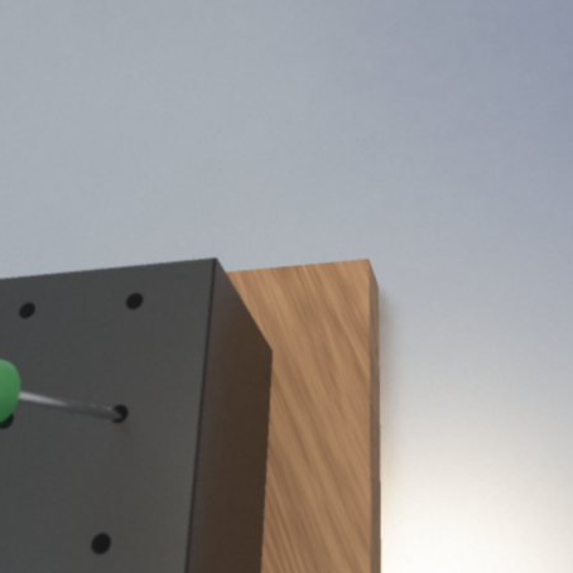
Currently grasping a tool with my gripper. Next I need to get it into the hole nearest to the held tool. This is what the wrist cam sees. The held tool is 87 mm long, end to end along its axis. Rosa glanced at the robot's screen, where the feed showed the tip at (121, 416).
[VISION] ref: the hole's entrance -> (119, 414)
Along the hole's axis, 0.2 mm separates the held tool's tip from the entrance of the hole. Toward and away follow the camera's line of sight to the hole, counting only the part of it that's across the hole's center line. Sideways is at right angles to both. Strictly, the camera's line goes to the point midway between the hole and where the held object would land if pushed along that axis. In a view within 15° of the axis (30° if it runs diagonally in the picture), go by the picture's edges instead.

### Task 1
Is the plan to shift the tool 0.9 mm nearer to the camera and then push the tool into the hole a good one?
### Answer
No. That move goes the wrong way. Tilt the tool's back end 19 degrees toward the top of the picture, pivoting on its tip. Shift the tool 0.9 mm further from the camera. Then push it straight in.
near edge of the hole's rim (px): (125, 420)
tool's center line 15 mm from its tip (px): (69, 406)
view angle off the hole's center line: 33 degrees
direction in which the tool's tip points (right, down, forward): [0.51, 0.27, 0.82]
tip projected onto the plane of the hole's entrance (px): (121, 417)
